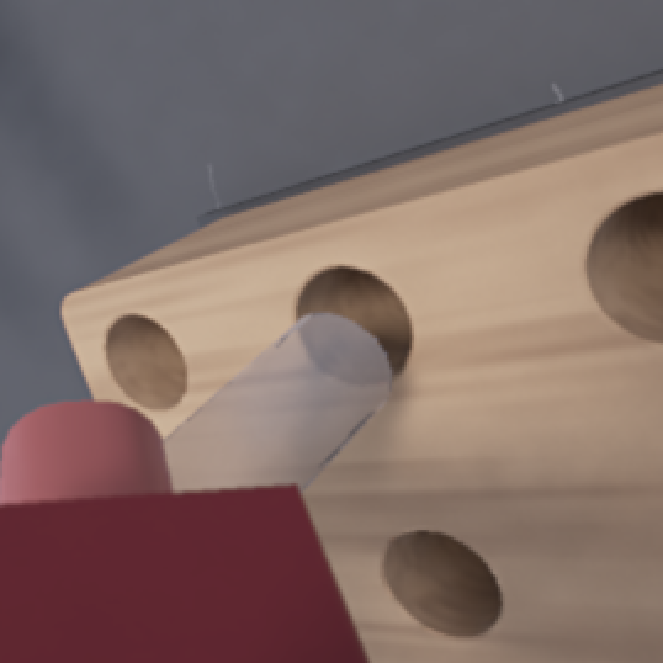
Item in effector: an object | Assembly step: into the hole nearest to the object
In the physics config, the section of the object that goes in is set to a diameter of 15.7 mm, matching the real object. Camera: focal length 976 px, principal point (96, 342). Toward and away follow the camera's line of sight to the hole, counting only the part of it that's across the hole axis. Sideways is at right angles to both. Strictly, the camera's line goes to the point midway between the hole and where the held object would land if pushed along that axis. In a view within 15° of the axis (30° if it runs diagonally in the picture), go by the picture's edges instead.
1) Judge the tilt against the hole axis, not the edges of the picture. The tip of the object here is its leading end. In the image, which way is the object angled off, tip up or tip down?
Tip up
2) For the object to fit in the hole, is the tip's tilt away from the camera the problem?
No
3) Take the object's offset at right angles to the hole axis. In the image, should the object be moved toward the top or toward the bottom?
Top
